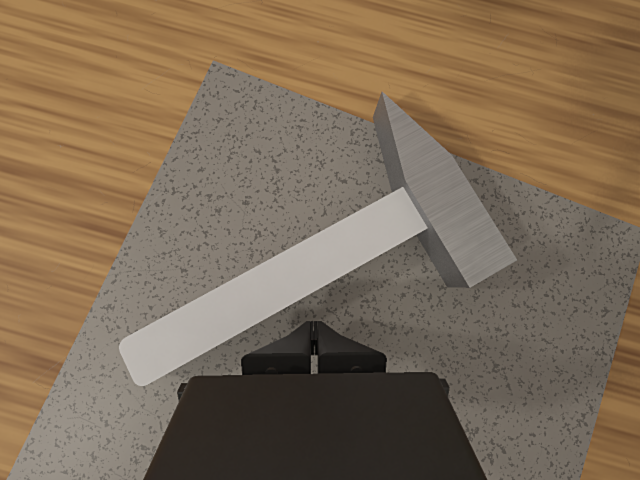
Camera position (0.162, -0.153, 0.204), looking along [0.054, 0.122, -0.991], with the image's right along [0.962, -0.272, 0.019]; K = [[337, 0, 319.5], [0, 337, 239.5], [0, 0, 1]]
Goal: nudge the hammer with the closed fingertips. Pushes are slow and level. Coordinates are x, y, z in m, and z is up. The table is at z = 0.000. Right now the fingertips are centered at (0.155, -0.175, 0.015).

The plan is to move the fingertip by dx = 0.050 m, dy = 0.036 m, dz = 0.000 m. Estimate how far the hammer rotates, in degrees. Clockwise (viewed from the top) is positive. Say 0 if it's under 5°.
12

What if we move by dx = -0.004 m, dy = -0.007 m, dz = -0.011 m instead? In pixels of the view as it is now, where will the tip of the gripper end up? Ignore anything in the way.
(309, 340)

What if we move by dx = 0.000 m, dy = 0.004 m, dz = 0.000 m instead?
(312, 321)

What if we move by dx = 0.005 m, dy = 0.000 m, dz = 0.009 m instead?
(322, 328)
